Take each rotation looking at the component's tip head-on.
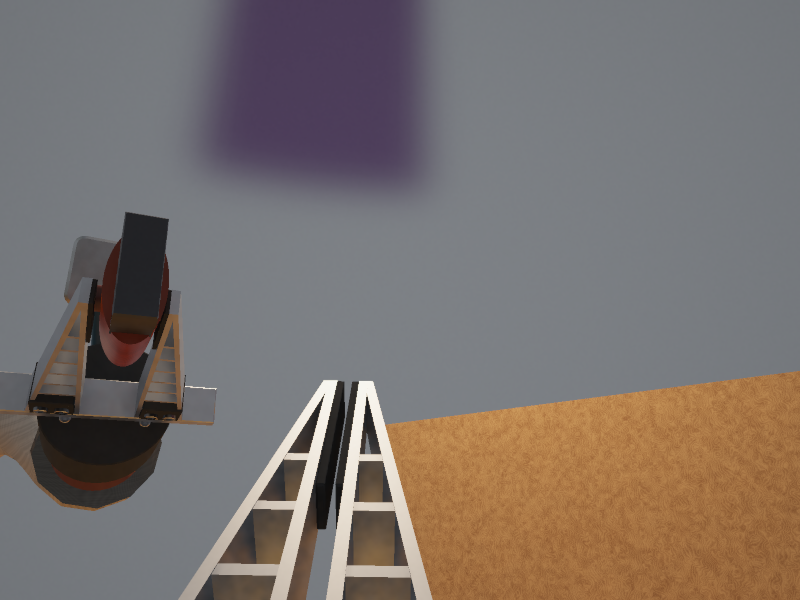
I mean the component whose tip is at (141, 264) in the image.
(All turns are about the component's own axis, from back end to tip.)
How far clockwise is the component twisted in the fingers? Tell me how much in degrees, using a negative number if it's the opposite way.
-2
